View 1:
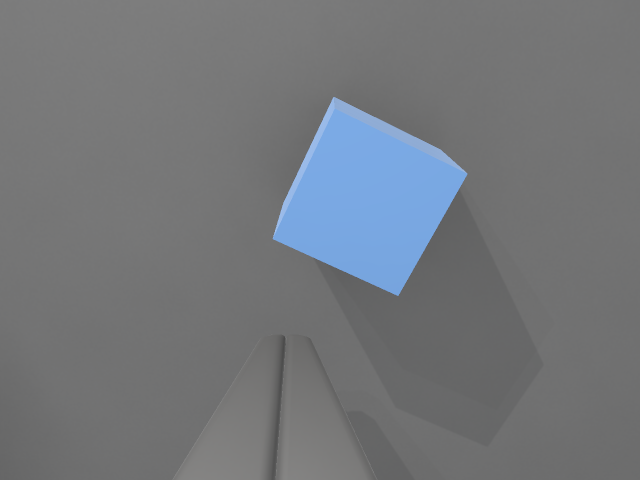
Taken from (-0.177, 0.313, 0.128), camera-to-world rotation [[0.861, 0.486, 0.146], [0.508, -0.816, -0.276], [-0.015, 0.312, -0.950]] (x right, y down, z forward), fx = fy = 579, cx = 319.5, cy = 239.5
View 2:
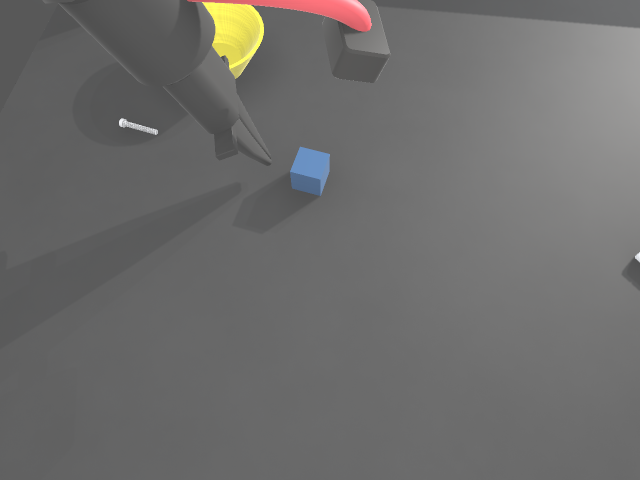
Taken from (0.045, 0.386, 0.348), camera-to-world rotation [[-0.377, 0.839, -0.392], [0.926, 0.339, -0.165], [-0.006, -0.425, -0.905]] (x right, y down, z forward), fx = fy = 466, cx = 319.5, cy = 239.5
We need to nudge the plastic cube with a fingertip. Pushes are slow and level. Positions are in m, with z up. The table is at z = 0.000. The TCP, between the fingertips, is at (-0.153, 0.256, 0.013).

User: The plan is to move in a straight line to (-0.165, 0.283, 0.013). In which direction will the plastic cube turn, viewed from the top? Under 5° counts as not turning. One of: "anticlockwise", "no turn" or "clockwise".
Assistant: clockwise

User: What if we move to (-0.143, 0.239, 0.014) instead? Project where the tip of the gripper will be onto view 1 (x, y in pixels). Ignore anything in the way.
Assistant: (288, 417)

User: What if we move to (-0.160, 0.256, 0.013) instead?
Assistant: (259, 327)

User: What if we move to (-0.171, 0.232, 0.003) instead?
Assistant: (178, 365)

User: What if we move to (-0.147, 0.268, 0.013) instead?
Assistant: (338, 314)

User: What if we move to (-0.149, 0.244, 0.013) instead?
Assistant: (278, 389)
